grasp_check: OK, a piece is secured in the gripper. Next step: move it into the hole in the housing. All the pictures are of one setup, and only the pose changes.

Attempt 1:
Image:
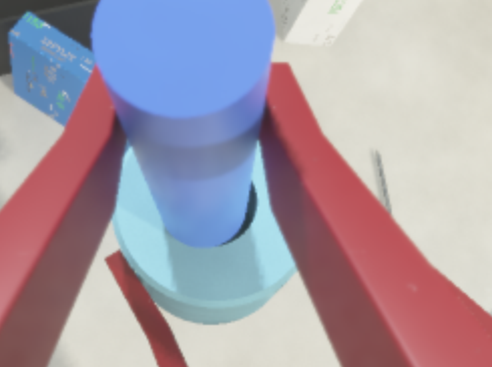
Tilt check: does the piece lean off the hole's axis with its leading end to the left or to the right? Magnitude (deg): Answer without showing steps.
right, 2°
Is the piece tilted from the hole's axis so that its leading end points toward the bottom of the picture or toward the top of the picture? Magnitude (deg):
up, 2°
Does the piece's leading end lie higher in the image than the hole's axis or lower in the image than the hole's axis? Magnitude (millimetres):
lower, 2 mm
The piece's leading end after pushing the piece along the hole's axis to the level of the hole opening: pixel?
(202,206)
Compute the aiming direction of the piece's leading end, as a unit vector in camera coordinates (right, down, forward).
[0.03, 0.41, 0.91]
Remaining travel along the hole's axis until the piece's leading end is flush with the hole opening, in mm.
Unclear when looking along the axis: roughly 0 to 5 mm. A look from the side would help.

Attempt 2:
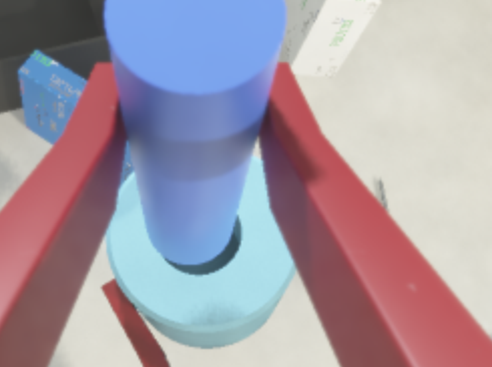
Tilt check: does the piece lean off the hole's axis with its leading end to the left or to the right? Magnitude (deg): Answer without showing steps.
left, 3°
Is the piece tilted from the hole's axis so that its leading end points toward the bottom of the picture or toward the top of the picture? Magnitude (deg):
0°
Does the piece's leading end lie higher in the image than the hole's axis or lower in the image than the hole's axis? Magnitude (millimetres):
lower, 1 mm
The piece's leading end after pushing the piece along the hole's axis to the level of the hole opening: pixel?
(191,237)
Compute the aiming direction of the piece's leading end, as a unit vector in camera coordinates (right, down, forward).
[-0.02, 0.47, 0.88]
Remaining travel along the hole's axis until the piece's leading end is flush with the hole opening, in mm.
Unclear when looking along the axis: roughly 0 to 23 mm. A look from the side would help.

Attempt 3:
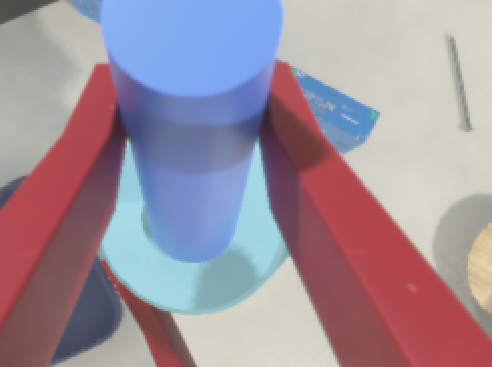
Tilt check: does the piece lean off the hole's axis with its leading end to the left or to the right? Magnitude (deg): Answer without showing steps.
left, 13°
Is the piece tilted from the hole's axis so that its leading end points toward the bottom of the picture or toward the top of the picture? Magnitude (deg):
down, 17°
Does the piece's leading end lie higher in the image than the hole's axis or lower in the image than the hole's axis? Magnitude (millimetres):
0 mm
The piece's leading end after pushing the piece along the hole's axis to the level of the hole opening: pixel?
(204,217)
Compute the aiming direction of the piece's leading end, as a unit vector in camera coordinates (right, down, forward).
[-0.01, 0.46, 0.89]
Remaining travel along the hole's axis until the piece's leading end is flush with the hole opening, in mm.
Unclear when looking along the axis: roughly 0 to 19 mm. A look from the side would help.

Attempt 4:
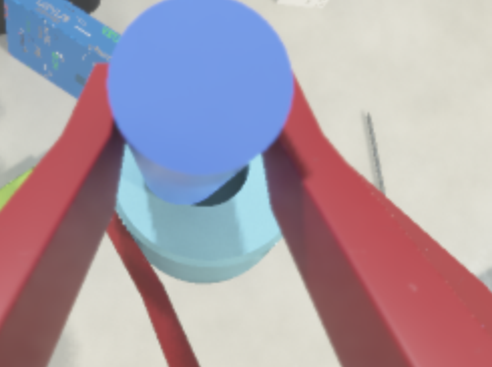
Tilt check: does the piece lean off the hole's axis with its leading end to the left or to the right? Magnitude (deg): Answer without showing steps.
left, 1°
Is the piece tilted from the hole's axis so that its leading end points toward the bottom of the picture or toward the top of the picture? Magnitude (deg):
up, 8°
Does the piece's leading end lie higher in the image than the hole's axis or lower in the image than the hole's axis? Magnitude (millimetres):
lower, 1 mm
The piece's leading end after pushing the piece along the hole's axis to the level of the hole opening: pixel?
(182,164)
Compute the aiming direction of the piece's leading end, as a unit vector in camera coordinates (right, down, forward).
[-0.04, 0.25, 0.97]
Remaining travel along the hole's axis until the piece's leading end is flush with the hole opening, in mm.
Unclear when looking along the axis: roughly 0 to 6 mm. A look from the side would help.

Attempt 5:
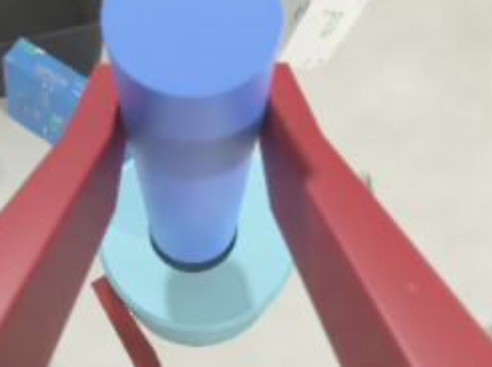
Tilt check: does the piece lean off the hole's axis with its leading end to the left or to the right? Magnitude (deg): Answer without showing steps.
0°
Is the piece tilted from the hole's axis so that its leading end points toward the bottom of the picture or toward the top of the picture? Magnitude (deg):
0°
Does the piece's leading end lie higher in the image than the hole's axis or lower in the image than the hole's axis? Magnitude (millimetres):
0 mm
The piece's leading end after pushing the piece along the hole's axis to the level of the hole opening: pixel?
(192,228)
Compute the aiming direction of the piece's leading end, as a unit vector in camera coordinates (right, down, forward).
[-0.01, 0.46, 0.89]
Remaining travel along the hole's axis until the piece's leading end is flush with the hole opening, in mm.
Unclear when looking along the axis: roughly 0 to 15 mm. A look from the side would help.

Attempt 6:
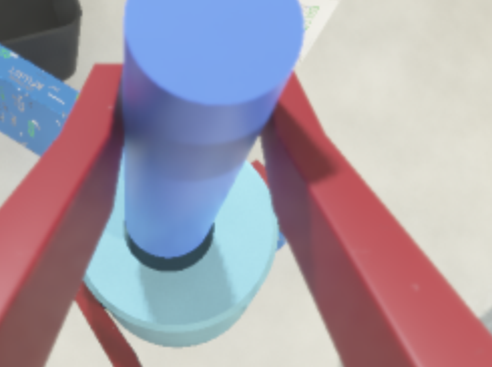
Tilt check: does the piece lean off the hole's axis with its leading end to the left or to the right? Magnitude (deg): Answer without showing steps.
left, 4°
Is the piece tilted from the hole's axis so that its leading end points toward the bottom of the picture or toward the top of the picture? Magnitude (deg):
up, 1°
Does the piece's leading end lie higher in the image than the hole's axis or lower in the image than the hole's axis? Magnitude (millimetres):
higher, 2 mm
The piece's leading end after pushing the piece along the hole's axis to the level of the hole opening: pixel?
(168,220)
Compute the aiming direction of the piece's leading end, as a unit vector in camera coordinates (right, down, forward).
[-0.10, 0.44, 0.89]
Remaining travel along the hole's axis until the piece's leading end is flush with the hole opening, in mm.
Unclear when looking along the axis: roughly 0 to 11 mm. A look from the side would help.

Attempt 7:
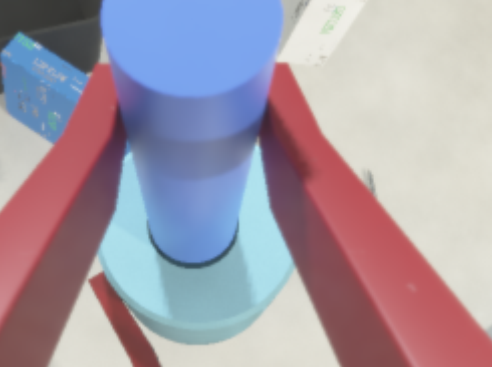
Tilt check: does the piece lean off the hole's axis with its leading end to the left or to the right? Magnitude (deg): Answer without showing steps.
0°
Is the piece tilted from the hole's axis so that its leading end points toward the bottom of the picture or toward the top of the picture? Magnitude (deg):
0°
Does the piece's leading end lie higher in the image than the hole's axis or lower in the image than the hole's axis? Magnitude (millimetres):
0 mm
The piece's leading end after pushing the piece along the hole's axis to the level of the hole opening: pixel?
(192,224)
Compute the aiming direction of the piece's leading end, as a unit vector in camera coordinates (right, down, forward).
[-0.01, 0.46, 0.89]
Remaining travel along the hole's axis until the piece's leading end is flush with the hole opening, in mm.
Unclear when looking along the axis: roughly 0 to 9 mm. A look from the side would help.

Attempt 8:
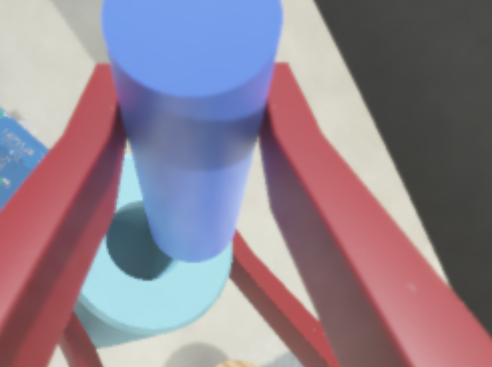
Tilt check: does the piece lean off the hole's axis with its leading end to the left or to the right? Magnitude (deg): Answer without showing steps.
right, 23°
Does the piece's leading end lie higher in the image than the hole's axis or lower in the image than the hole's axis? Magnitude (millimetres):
lower, 1 mm
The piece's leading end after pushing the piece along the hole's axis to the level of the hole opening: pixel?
(151,245)
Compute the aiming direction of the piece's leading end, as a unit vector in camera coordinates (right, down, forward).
[-0.01, 0.46, 0.89]
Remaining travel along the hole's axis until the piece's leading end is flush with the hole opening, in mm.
34 mm
